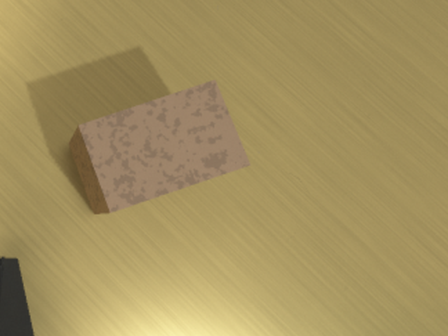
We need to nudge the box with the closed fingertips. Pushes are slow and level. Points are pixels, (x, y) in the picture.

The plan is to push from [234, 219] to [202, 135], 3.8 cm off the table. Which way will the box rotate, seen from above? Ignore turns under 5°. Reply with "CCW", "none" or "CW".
CCW
